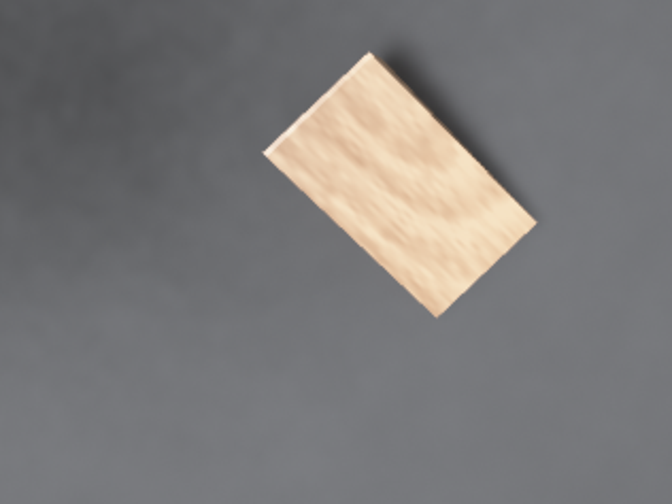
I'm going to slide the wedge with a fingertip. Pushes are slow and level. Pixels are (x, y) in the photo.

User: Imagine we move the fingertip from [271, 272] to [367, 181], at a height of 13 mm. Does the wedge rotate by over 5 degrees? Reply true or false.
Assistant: false
